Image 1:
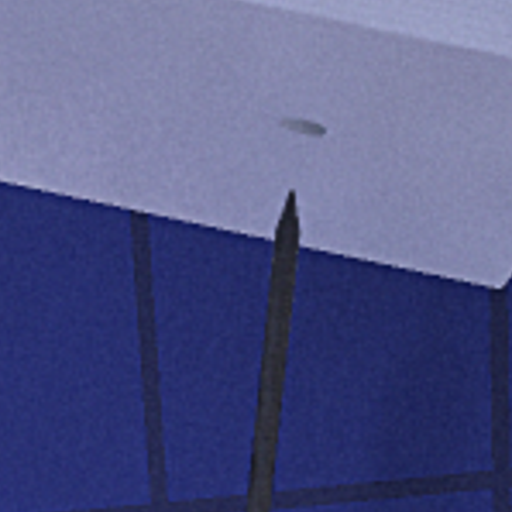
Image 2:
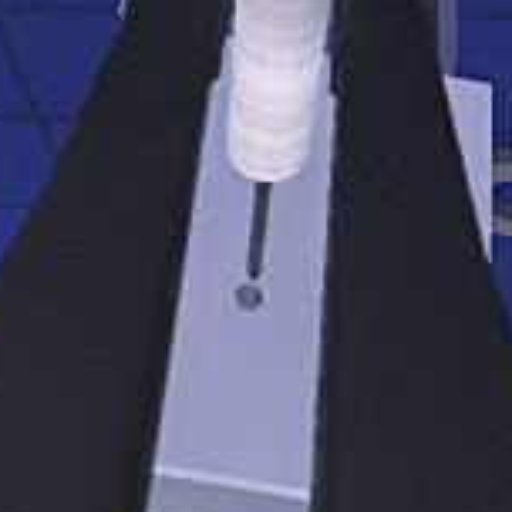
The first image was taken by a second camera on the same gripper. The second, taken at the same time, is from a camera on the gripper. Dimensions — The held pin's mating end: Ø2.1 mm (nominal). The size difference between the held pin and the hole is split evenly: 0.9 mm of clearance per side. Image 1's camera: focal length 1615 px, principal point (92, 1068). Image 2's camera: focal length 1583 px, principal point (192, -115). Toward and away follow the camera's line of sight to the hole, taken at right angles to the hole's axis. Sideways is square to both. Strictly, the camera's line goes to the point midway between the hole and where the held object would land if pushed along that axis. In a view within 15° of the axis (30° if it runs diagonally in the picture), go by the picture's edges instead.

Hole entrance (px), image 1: (303, 127)
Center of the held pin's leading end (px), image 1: (292, 189)
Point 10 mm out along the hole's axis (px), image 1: (274, 257)
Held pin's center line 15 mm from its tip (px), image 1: (271, 382)
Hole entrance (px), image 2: (248, 296)
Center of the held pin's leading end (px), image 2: (253, 280)
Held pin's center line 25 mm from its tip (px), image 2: (261, 198)
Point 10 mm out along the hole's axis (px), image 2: (261, 268)
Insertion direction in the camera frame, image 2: [-0.14, 0.60, 0.79]
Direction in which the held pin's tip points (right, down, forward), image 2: [-0.01, 0.62, 0.79]
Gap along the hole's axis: 5 mm
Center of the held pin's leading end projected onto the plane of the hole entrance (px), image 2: (247, 293)
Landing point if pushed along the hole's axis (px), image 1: (305, 129)

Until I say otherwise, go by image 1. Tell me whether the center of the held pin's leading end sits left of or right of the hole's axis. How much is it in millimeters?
0 mm

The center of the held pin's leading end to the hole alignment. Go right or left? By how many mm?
0 mm

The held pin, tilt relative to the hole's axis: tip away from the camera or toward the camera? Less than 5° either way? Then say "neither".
neither
